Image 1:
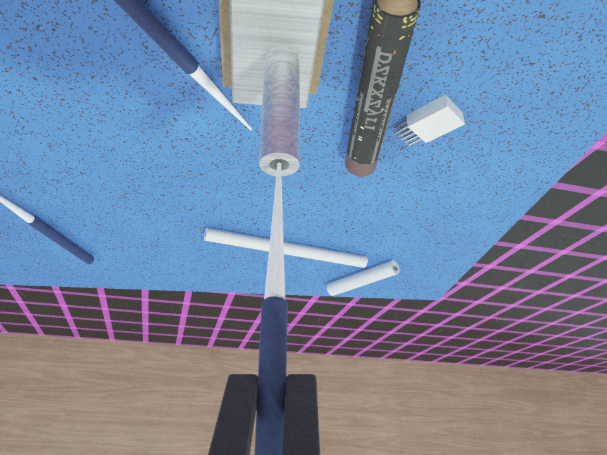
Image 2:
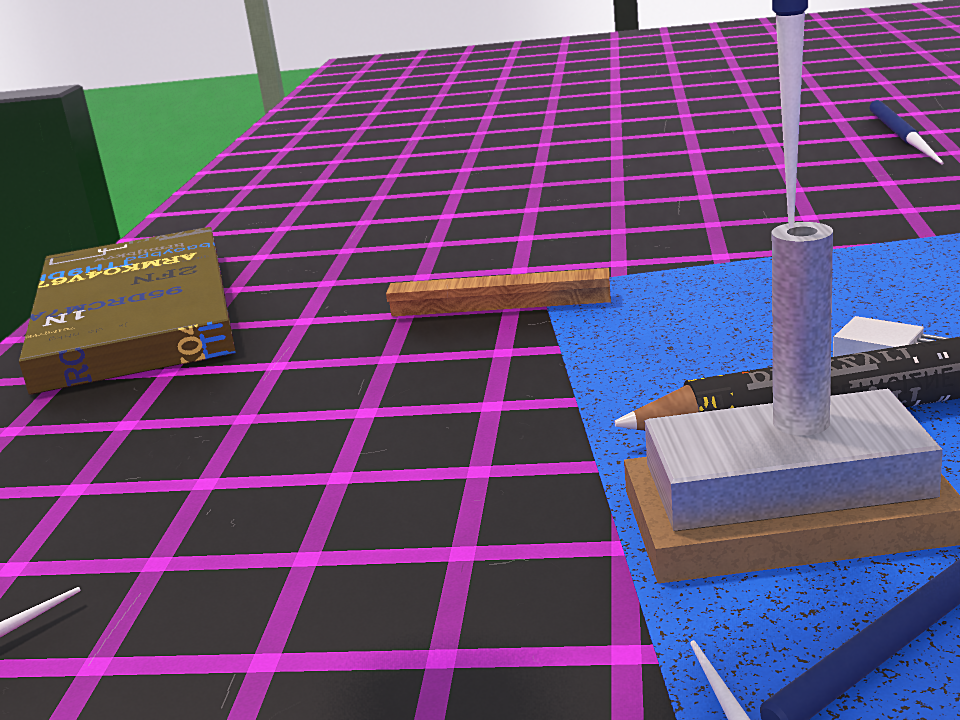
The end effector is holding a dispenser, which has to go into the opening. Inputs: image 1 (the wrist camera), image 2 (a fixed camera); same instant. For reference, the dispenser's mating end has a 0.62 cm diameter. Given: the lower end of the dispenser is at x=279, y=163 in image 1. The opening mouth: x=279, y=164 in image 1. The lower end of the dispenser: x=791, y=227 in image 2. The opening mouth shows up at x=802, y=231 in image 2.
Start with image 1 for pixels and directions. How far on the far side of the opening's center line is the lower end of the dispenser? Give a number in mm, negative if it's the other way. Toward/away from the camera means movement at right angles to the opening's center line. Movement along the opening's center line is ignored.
-2.7

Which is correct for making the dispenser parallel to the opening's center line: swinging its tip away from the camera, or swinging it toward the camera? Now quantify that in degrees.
0°

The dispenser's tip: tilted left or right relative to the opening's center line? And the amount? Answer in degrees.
0°
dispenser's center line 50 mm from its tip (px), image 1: x=274, y=302
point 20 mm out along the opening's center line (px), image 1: x=278, y=214
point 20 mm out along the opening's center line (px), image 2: x=802, y=148
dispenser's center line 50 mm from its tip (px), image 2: x=790, y=10
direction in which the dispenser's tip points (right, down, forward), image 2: [0.12, 0.90, 0.42]
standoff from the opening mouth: 1.5 mm
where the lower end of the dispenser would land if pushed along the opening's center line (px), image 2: x=791, y=233
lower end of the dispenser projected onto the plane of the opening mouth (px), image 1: x=279, y=160

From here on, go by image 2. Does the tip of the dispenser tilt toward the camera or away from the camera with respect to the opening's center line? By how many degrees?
0°
